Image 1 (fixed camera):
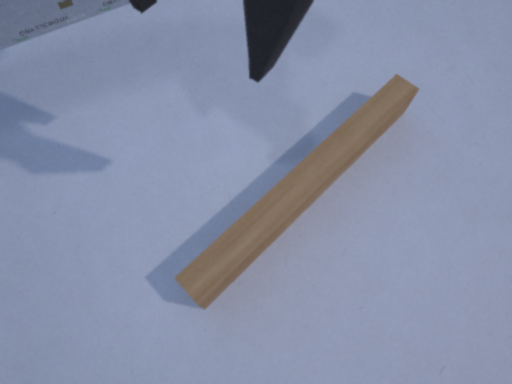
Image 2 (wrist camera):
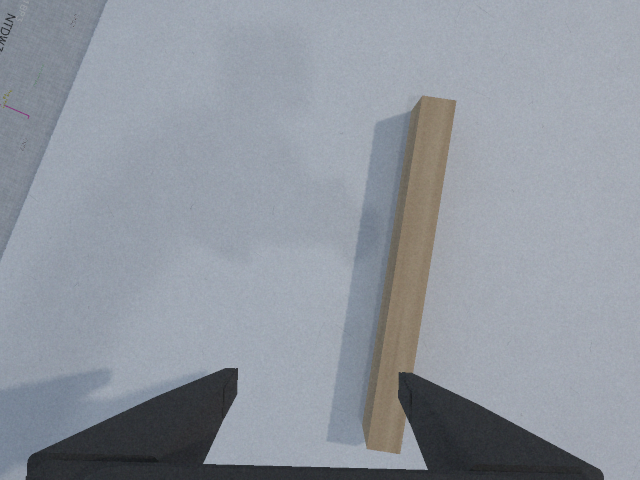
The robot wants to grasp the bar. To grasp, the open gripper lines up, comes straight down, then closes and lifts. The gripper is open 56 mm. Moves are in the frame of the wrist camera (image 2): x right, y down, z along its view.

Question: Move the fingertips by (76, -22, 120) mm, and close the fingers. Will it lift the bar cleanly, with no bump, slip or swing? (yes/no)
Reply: no

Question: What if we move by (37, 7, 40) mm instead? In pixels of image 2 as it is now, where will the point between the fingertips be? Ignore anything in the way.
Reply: (400, 365)

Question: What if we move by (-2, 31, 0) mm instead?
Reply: (311, 471)
